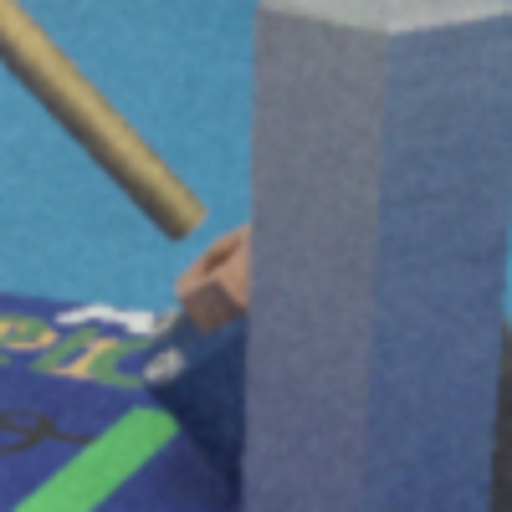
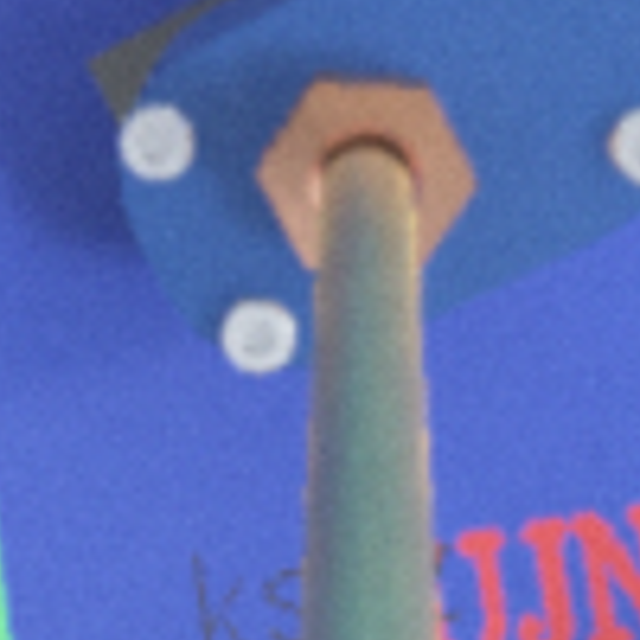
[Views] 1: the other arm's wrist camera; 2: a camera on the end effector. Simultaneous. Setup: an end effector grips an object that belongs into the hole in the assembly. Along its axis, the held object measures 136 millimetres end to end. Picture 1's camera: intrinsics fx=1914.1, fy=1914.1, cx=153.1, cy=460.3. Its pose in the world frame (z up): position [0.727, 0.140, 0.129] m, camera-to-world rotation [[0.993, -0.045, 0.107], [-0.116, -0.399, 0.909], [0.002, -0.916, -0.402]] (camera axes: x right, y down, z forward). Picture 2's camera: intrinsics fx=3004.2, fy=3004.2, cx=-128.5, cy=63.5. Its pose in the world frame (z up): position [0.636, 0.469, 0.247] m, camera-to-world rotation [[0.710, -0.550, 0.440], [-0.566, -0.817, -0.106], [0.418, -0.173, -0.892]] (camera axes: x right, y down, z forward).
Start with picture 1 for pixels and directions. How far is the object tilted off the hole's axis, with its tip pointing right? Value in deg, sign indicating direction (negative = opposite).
4

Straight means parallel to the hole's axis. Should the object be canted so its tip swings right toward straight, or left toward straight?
Left

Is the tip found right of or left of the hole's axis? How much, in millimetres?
0.0 mm

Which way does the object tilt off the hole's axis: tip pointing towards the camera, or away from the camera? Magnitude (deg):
5° away

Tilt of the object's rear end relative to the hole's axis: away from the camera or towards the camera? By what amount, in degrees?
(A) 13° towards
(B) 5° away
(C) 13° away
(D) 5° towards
D
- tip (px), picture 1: [188, 224]
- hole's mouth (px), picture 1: [216, 258]
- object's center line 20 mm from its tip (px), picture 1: [98, 128]
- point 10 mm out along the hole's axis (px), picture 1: [175, 208]
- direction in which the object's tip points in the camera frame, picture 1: [0.66, 0.65, 0.38]
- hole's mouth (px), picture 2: [366, 179]
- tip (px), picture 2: [366, 194]
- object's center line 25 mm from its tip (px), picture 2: [366, 291]
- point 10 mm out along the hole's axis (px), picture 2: [366, 201]
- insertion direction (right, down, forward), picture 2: [0.16, -0.14, 0.98]
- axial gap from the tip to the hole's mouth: 6.8 mm
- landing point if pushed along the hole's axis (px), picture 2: [366, 179]
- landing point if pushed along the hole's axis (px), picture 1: [216, 258]
